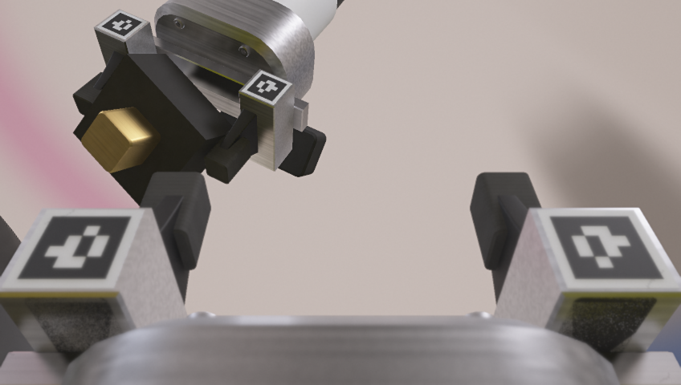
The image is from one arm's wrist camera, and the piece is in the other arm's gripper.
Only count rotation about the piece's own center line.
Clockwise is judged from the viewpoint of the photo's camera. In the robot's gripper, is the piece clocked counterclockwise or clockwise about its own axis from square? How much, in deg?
clockwise, 24°
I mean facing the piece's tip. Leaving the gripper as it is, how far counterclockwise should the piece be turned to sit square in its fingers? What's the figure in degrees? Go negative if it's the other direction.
24
